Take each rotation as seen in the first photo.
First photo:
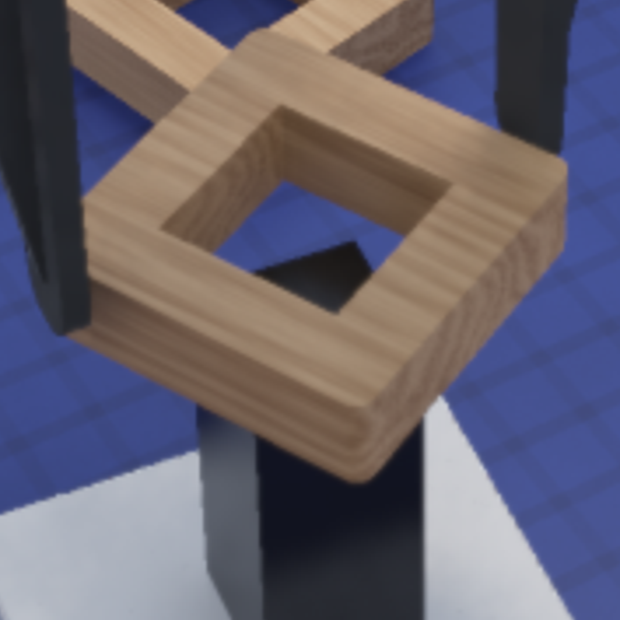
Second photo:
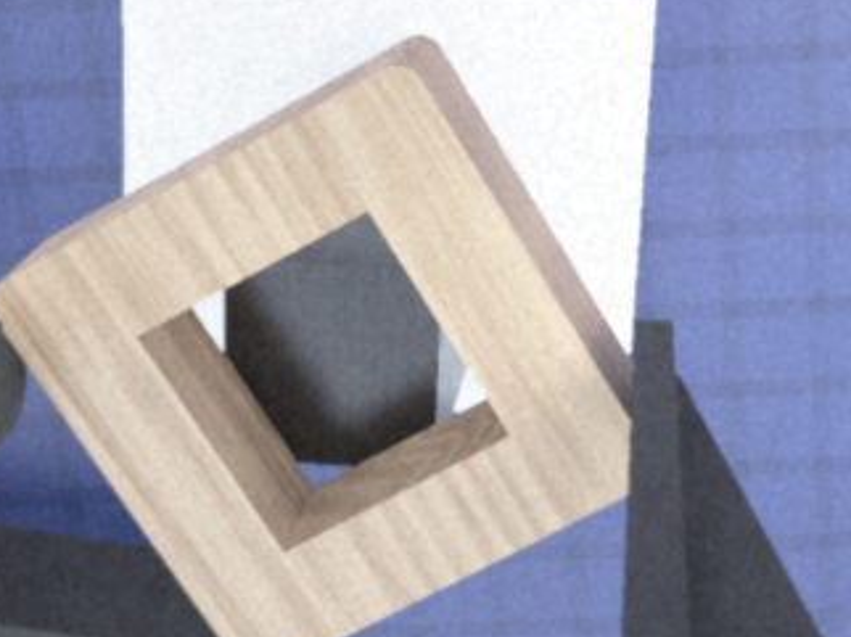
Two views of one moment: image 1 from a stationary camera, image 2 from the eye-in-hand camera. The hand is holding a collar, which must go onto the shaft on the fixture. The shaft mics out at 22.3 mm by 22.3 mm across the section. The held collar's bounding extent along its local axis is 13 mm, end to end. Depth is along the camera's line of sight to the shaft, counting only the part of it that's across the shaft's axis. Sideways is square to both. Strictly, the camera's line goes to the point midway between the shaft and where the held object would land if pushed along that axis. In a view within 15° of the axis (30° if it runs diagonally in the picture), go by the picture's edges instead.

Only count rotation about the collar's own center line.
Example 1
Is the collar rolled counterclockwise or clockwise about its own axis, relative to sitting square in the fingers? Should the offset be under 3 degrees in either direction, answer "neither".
Counterclockwise
